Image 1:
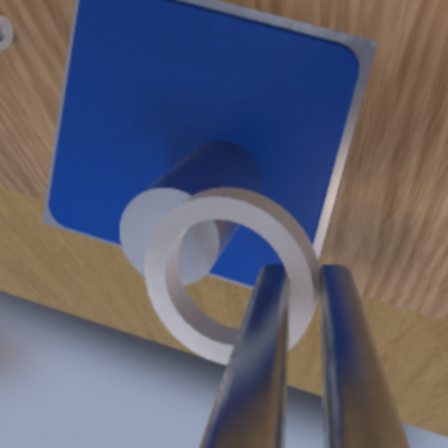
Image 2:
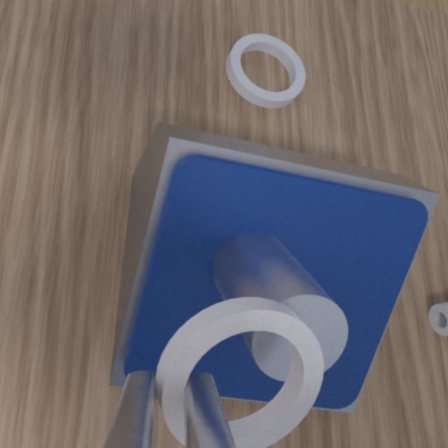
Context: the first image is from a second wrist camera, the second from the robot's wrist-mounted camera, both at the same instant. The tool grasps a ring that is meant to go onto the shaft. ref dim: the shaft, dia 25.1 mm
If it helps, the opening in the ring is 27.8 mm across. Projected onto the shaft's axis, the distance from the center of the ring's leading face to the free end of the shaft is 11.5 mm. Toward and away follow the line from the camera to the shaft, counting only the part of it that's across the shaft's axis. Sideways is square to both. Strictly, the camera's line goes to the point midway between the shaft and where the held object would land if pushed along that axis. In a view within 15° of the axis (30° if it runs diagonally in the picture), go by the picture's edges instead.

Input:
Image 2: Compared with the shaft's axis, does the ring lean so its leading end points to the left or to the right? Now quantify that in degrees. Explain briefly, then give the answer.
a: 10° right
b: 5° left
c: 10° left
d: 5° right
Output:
Leading end at (235, 370)
10 mm back along its center line: (252, 398)
If it were straight, that would be at (247, 398)
The difference has a component of 4.4 px to the right
At about 4.75 px/mm, that's 4.4 / 4.75 = 0.9 mm
Its rear end leans asin(0.9 / 10) = 5° that way, so its leading end points to the left
Final answer: b

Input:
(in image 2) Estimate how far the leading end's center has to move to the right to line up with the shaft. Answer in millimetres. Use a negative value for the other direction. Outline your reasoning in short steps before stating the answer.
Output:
Leading end at (235, 370), shaft at (300, 339)
Gap along the axis ≈ 11.5 mm
Pushed straight on, it lands at (222, 343)
Its miss has a component of 69.2 px to the left
Scale that way ≈ 4.04 px/mm
Offset = 69.2 / 4.04 = 17.1 mm
Final answer: +17.1

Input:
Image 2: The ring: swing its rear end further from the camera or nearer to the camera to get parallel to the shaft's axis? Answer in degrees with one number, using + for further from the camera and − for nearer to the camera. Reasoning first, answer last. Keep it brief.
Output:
Leading end at (235, 370)
10 mm back along its center line: (252, 398)
If it were straight, that would be at (247, 398)
The difference has a component of 2.2 px further from the camera
At about 3.83 px/mm, that's 2.2 / 3.83 = 0.6 mm
Its rear end leans asin(0.6 / 10) = 3° that way, so its leading end points nearer to the camera
Final answer: -3

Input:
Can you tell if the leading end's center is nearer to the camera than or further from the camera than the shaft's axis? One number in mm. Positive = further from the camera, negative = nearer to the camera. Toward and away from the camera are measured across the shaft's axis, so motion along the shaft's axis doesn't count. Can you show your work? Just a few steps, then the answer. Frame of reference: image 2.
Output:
Image 2: leading end at (235, 370), shaft at (300, 339)
Image 1: leading end at (236, 270), shaft at (168, 237)
Let g be the gap along the axis, d the offset away from image 2's camera, and s the offset to the right in image 2
s ≈ -17.1 mm
In image 2 it looks -2.1 mm out along the axis: 0.62 g + 0.78 d + 0.07 s = -2.1
In image 1 it looks -4.5 mm out along the axis: 0.53 g - 0.29 d + 0.79 s = -4.5
Solving: g = 11.4 mm, d = -10.2 mm
Final answer: -10.2
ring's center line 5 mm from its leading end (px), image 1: (227, 280)
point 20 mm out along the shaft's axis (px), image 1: (132, 277)
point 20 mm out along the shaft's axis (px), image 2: (334, 388)
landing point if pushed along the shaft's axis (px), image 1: (249, 247)
